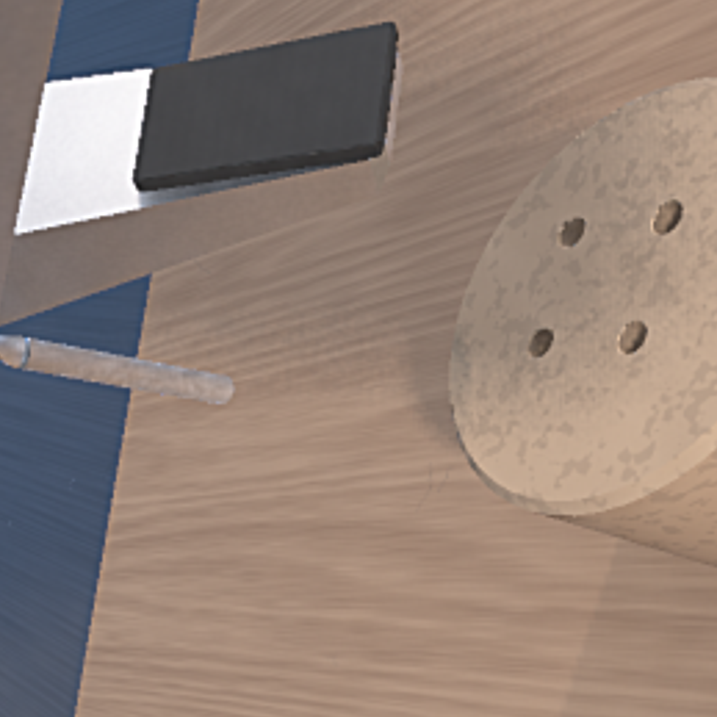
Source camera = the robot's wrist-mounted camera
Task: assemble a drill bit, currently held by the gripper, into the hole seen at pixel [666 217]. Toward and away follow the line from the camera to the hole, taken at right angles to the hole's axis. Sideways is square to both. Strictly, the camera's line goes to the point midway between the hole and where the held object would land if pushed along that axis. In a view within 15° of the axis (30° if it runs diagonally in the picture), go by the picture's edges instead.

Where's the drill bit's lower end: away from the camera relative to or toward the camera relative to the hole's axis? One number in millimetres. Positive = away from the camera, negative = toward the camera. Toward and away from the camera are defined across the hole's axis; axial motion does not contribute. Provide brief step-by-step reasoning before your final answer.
Leading end at [226, 390], hole at [666, 217]
Gap along the axis ≈ 34.0 mm
Pushed straight in, it lands at [454, 462]
Its miss has a component of 75.0 px away from the camera
Scale that way ≈ 6.45 px/mm
Offset = 75.0 / 6.45 = 11.6 mm
Answer: 11.6
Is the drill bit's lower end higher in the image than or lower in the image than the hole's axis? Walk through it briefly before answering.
Leading end at [226, 390], hole at [666, 217]
Gap along the axis ≈ 34.0 mm
Pushed straight in, it lands at [454, 462]
Its miss has a component of 304.7 px down in the image
Scale that way ≈ 9.85 px/mm
Offset = 304.7 / 9.85 = 30.9 mm
Answer: lower
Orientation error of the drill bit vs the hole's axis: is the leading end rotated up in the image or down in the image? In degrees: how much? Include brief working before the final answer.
Leading end at [226, 390]
20 mm back along its center line: [69, 361]
If it were straight, that would be at [68, 341]
The difference has a component of 17.5 px down in the image
At about 10.2 px/mm, that's 17.5 / 10.2 = 1.7 mm
Its rear end leans asin(1.7 / 20) = 5° that way, so its leading end points up in the image
Answer: up, 5 deg
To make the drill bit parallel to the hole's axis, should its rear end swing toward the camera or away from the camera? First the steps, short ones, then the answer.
Leading end at [226, 390]
20 mm back along its center line: [69, 361]
If it were straight, that would be at [68, 341]
The difference has a component of 6.7 px toward the camera
At about 4.46 px/mm, that's 6.7 / 4.46 = 1.5 mm
Its rear end leans asin(1.5 / 20) = 4° that way, so its leading end points away from the camera
Answer: away
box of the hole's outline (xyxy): [652, 201, 681, 234]
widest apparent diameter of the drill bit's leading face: 29 px
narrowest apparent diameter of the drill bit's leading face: 16 px
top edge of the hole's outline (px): [675, 201]
